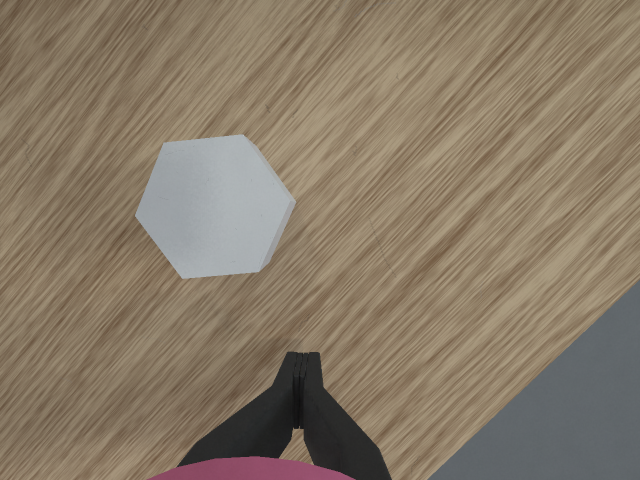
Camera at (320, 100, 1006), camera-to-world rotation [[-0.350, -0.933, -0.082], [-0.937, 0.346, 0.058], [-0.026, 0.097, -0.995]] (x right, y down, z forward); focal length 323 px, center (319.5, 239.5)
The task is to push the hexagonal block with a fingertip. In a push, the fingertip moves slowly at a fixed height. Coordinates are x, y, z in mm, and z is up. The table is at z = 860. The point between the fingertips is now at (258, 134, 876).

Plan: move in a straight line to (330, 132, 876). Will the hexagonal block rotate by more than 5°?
Yes.

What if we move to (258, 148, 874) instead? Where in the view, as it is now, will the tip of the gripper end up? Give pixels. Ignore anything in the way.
(274, 383)

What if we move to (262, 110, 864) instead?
(351, 337)

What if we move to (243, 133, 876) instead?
(318, 405)

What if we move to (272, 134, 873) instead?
(292, 343)

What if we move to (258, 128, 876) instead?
(315, 371)
